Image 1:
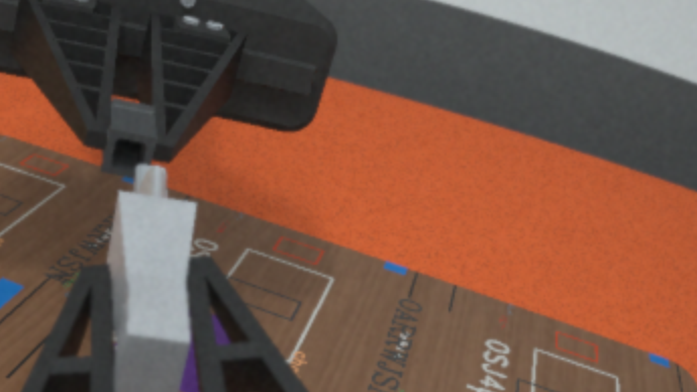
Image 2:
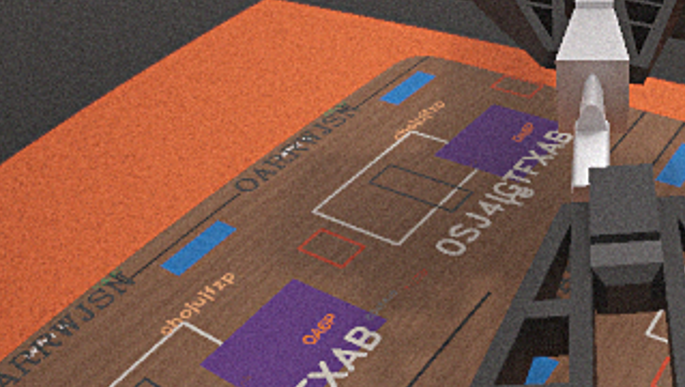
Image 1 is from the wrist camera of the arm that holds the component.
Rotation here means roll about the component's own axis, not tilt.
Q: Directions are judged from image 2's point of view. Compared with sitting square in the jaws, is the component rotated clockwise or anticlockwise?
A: Anticlockwise
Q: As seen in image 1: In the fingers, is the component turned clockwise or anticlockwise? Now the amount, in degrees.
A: 13.8 deg clockwise
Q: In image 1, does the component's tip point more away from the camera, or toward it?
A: Away
